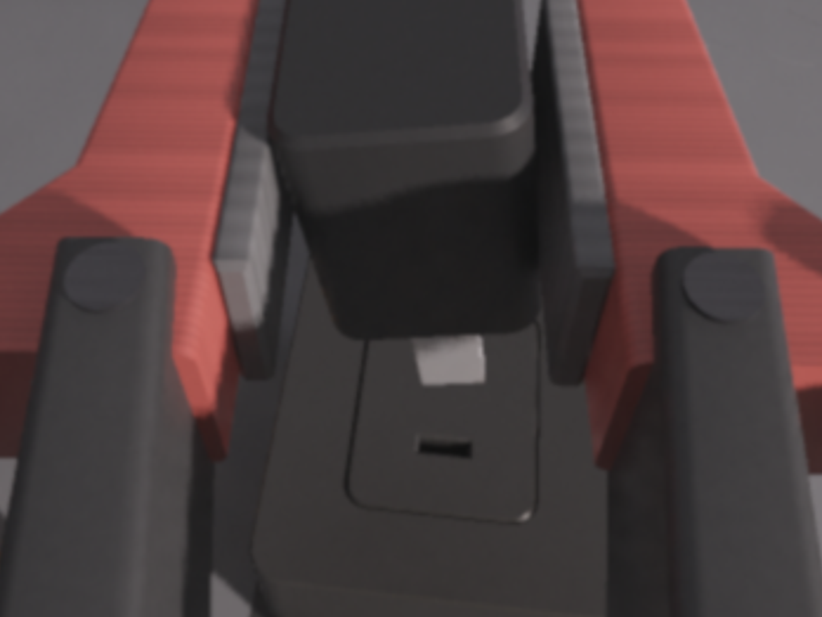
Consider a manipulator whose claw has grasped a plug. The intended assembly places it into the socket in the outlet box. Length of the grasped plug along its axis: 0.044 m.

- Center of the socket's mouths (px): (447, 401)
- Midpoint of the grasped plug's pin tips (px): (452, 324)
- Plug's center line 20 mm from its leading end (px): (433, 209)
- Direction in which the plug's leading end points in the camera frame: [0.13, 0.67, 0.73]
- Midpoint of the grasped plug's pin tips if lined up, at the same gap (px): (457, 265)
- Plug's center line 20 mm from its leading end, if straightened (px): (461, 211)
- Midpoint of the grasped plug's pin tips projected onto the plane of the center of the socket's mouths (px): (443, 454)
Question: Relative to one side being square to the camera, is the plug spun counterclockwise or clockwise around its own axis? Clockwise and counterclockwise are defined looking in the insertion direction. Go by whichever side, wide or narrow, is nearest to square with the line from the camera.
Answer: Clockwise
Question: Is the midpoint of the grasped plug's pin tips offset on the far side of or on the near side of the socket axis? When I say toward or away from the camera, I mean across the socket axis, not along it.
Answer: Near side
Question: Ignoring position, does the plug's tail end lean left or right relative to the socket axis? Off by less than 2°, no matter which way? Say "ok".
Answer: Left
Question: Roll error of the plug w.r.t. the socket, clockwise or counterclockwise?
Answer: Counterclockwise
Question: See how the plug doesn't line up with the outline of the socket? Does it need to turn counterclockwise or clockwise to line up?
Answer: clockwise
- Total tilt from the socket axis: 7.4°
